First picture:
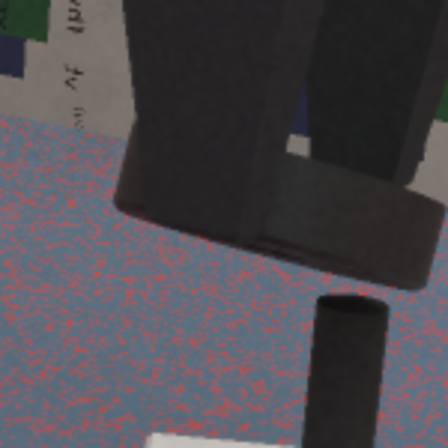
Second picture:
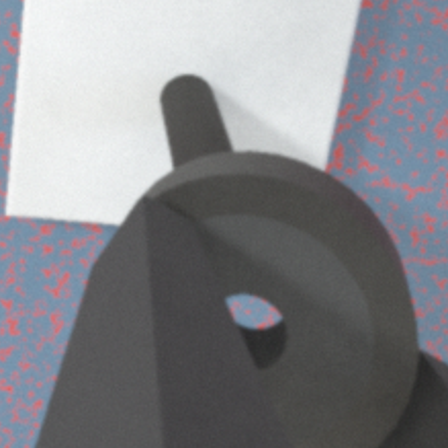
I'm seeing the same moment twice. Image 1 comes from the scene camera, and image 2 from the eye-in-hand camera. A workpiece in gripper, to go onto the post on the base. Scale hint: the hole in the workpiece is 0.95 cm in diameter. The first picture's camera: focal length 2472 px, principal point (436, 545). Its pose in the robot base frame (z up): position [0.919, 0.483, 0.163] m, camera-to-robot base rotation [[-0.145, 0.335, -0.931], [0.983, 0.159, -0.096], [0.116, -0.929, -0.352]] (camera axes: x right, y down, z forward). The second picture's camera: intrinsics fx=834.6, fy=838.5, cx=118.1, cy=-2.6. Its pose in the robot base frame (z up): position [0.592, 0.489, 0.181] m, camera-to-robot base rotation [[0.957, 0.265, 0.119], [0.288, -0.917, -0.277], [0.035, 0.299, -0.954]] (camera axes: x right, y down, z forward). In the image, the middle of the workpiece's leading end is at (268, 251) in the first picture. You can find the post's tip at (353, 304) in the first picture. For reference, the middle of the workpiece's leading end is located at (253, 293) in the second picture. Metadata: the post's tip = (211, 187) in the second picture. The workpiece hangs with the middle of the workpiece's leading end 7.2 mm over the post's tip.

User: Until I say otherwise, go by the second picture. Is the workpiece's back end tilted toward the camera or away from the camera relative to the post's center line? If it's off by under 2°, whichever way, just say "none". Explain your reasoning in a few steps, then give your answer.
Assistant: Leading end at (253, 293)
10 mm back along its center line: (247, 331)
If it were straight, that would be at (269, 346)
The difference has a component of 17.6 px toward the camera
At about 6.89 px/mm, that's 17.6 / 6.89 = 2.6 mm
Its back end leans asin(2.6 / 10) = 15° that way, so its leading end points away from the camera
So: Toward
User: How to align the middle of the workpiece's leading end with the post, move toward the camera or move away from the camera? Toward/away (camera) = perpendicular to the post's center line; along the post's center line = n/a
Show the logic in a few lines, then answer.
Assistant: The second picture: leading end at (253, 293), post at (211, 187)
The first picture: leading end at (268, 251), post at (353, 304)
Let g be the gap along the axis, d the offset away from the second picture's camera, and s the offset to the right in the second picture
s ≈ 1.6 mm
In the second picture it looks 14.4 mm out along the axis: 0.52 g + 0.86 d - 0.01 s = 14.4
In the first picture it looks 5.2 mm out along the axis: 0.96 g - 0.11 d - 0.24 s = 5.2
Solving: g = 7.2 mm, d = 12.4 mm
So: Toward
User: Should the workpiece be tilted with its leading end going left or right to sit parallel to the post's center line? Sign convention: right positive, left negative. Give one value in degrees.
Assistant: -12
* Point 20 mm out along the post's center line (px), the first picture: (370, 145)
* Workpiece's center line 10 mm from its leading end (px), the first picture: (289, 170)
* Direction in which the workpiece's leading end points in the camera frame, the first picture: [-0.26, 0.97, 0.05]
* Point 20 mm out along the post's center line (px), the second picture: (236, 279)
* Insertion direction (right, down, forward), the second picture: [-0.04, -0.30, 0.95]
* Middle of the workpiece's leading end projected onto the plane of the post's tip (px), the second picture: (243, 261)
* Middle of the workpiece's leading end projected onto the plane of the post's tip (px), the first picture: (263, 308)
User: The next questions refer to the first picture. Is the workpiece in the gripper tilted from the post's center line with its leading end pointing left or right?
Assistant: Left
